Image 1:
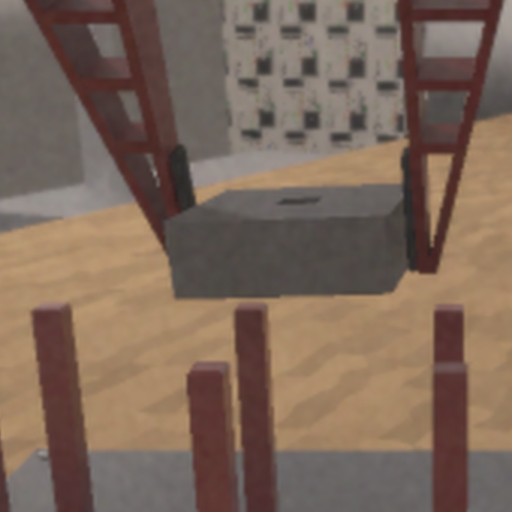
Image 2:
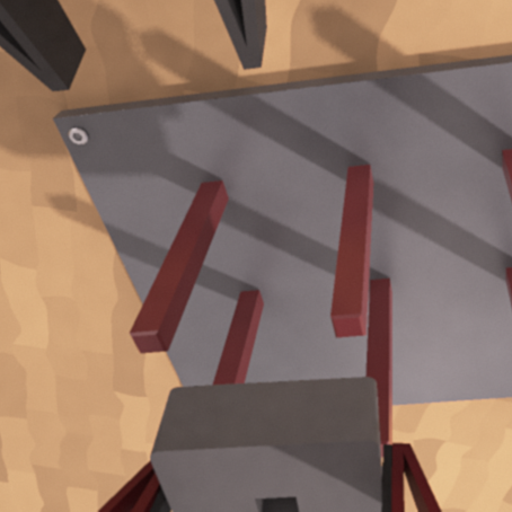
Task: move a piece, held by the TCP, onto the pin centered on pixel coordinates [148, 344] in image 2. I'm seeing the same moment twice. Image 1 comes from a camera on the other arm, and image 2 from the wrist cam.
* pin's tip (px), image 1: (450, 366)
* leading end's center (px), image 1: (306, 272)
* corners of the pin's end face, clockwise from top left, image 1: (435, 362), (465, 362), (465, 371), (435, 371)
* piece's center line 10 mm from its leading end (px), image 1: (301, 219)
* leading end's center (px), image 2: (285, 443)
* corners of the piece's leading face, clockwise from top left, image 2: (167, 386), (376, 375), (383, 491), (208, 501)
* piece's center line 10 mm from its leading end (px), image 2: (280, 490)
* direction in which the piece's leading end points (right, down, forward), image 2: [-0.03, -0.55, 0.84]
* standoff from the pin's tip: 12.7 mm
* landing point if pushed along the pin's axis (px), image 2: (293, 391)
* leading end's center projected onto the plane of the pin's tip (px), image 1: (308, 337)

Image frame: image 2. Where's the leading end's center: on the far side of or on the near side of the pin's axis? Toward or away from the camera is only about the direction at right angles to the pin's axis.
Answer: far side

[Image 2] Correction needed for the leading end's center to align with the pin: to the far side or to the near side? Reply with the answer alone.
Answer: near side

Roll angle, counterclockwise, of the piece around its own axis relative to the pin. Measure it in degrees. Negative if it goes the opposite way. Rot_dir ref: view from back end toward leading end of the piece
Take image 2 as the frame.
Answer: -6

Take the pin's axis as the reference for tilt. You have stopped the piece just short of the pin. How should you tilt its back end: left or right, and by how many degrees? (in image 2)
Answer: Left, 3°

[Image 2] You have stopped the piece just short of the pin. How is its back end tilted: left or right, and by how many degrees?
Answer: Right, 3°

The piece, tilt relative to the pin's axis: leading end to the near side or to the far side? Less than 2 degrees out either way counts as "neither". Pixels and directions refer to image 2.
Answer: neither
